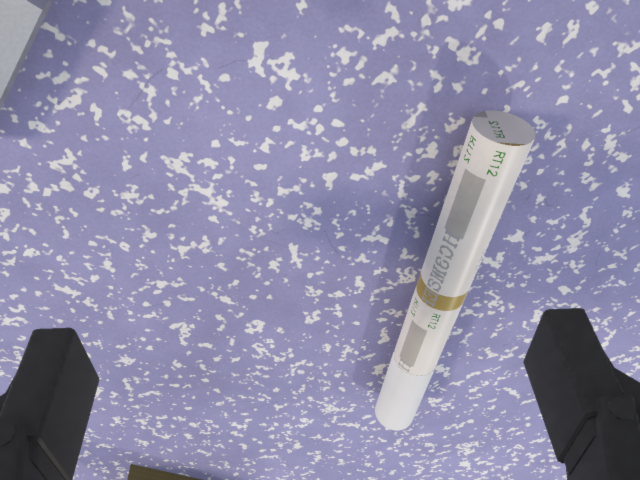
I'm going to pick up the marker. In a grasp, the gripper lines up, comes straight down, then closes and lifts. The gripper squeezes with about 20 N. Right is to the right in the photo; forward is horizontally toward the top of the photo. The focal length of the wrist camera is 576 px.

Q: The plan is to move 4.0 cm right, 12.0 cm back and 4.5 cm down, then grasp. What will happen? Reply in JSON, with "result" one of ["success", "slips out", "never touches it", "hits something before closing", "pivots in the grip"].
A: {"result": "slips out"}

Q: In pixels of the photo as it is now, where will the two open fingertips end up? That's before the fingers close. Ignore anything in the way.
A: (287, 426) and (521, 416)

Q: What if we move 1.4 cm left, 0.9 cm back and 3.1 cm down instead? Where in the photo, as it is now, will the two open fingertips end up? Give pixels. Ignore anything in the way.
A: (75, 278) and (440, 264)
